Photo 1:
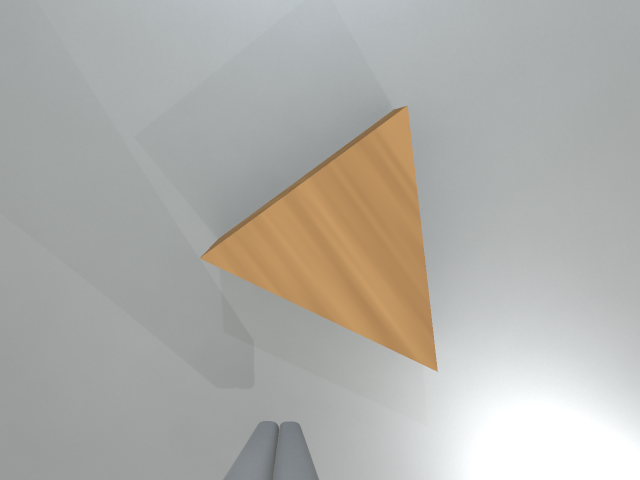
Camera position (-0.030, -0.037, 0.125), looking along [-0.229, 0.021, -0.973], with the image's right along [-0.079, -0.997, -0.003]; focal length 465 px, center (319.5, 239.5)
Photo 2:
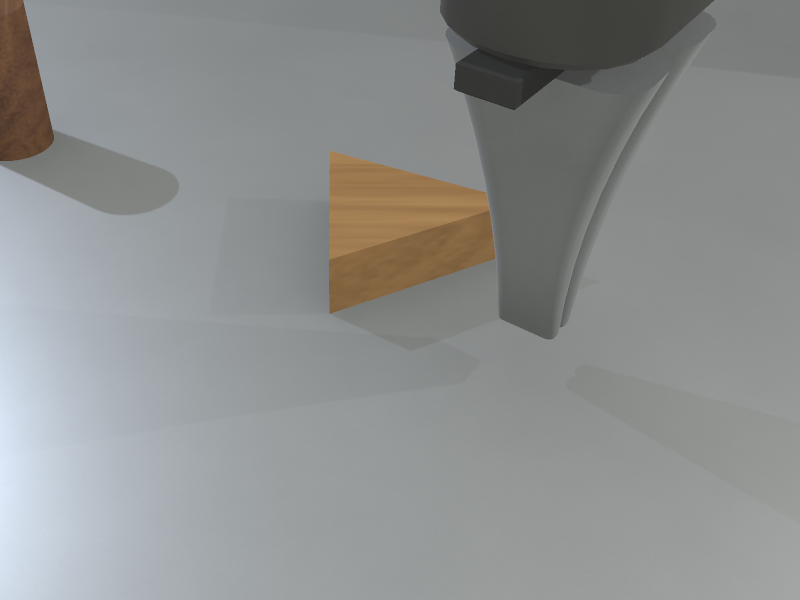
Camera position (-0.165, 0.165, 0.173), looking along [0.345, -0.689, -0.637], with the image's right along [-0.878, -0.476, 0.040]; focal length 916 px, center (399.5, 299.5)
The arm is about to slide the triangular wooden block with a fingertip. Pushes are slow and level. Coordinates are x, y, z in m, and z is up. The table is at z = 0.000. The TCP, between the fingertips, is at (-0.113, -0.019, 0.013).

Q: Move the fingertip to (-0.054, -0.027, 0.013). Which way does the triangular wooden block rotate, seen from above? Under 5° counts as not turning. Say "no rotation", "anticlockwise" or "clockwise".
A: clockwise
